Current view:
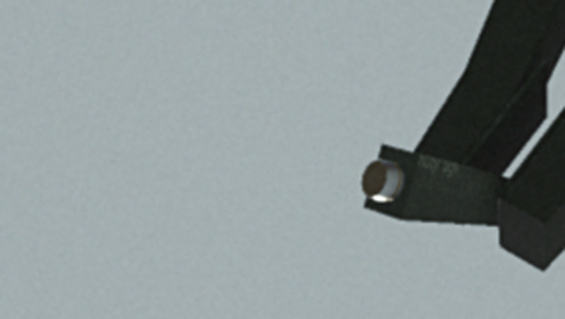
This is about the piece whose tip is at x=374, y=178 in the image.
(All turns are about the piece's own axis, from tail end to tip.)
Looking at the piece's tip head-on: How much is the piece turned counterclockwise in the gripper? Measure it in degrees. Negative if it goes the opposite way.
11
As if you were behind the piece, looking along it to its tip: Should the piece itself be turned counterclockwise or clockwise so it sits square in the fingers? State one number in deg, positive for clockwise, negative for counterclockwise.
-11
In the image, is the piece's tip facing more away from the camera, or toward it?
toward
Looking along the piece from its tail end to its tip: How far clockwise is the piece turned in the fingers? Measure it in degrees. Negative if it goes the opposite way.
11
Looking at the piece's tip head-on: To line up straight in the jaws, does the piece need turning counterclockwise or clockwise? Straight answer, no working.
clockwise
